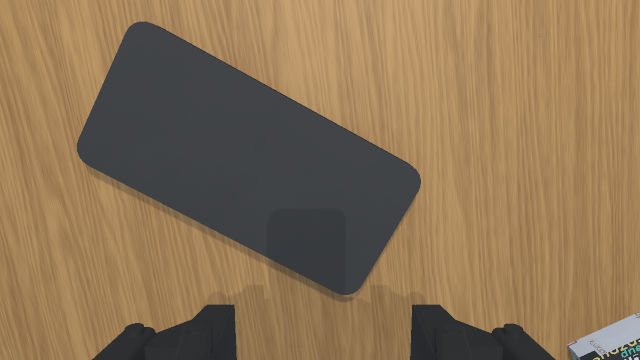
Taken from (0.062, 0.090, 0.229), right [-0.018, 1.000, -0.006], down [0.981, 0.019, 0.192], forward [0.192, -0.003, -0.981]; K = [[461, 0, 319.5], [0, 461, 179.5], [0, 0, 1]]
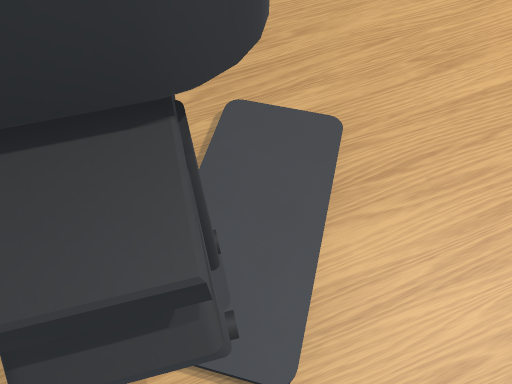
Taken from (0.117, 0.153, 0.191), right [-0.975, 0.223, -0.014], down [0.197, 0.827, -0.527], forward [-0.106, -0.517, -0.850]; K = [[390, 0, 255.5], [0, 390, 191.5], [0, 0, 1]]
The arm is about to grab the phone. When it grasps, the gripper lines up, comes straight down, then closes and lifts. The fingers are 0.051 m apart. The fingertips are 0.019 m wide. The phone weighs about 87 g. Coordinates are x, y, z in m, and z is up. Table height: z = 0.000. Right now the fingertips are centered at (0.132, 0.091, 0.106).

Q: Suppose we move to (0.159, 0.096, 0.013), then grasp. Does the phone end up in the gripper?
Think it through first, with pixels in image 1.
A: Open fingertips: (281, 287) and (383, 287)
Their height above the table: 0.013 m
Way in: clear.
Between the pads: nothing. They close 0.004 m short of it.
Answer: No.
